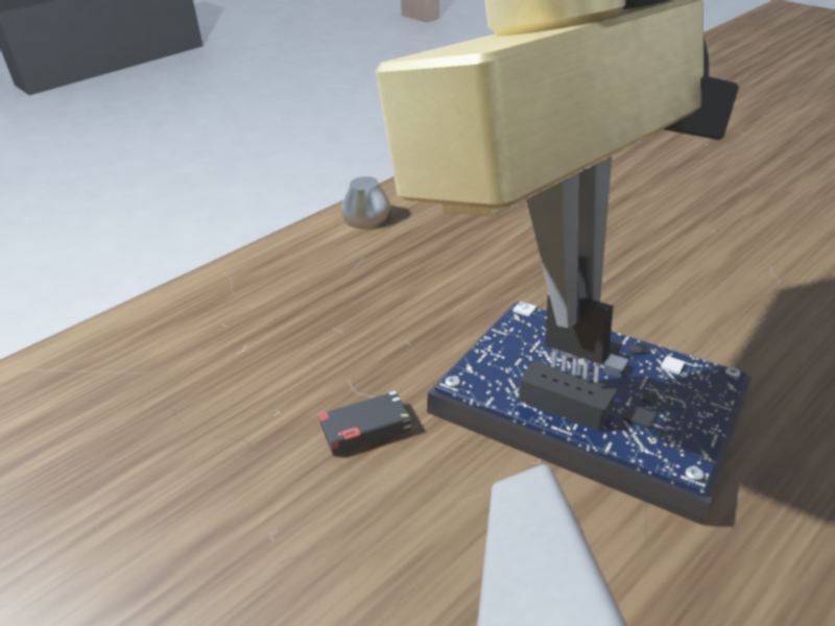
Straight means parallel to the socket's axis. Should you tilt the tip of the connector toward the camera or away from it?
away

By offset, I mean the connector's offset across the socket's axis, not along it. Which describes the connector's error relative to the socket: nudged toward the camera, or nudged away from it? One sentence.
It's nudged away from the camera.

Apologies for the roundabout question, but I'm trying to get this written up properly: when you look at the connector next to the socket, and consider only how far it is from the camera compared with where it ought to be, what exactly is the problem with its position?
It's too far from the camera

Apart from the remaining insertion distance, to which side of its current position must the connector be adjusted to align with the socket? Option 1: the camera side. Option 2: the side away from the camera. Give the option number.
1

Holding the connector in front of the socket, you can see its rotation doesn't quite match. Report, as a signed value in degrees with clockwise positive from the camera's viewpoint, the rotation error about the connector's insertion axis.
+12 degrees

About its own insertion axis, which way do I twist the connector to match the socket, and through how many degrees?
Counterclockwise, through 12 degrees.

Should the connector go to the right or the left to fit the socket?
It should go to the left.

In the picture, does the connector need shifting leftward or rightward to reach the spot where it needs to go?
It needs shifting leftward.

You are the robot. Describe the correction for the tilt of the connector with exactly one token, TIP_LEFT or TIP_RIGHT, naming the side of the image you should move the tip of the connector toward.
TIP_LEFT

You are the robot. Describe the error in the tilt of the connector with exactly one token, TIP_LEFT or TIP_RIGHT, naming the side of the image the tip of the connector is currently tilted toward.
TIP_RIGHT

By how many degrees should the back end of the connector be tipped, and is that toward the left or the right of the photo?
5°, toward the right.
